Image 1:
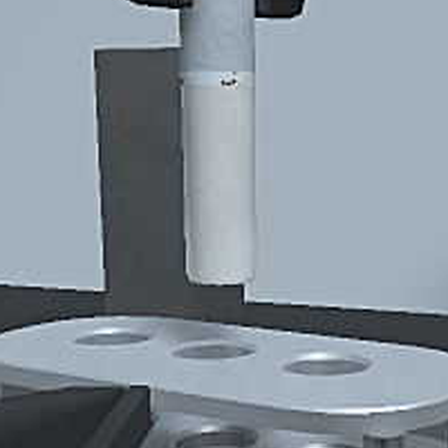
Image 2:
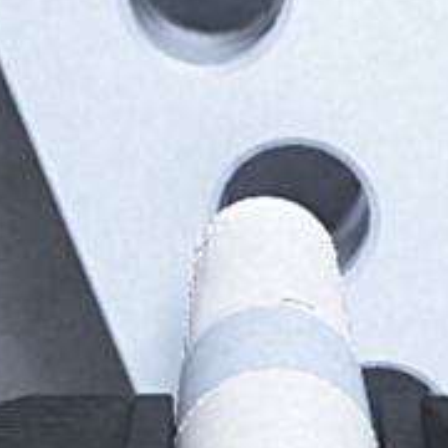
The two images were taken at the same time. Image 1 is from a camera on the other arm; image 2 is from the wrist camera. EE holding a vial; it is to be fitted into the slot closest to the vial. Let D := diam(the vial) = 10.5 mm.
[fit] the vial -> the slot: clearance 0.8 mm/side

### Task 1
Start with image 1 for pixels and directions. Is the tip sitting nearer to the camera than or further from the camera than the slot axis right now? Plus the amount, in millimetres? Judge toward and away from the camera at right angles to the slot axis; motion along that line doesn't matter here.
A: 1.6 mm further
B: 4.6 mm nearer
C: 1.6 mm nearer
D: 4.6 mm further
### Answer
A
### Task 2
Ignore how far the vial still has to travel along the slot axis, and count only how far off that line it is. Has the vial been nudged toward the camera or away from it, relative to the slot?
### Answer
Away from it
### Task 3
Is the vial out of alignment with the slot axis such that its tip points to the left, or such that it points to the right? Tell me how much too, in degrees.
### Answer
0°
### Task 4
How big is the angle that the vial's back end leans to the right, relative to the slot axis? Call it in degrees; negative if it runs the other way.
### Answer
0
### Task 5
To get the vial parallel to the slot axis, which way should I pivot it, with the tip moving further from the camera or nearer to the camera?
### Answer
nearer
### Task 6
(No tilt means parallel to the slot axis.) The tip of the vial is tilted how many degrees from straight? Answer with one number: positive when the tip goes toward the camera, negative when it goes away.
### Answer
-2°
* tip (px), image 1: (221, 278)
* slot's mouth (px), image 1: (212, 349)
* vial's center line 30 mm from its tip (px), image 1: (218, 75)
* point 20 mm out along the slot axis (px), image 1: (209, 217)
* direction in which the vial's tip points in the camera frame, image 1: [-0.02, 0.97, 0.23]
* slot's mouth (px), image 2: (293, 222)
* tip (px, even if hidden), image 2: (264, 265)
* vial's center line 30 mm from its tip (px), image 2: (270, 391)
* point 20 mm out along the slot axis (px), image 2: (296, 297)
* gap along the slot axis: 10.5 mm
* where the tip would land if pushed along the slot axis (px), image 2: (265, 228)
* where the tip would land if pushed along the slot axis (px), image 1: (223, 346)
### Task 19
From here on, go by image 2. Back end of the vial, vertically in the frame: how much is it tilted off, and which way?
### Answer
2°, up
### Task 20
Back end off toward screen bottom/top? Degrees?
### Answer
Toward screen top, 2°
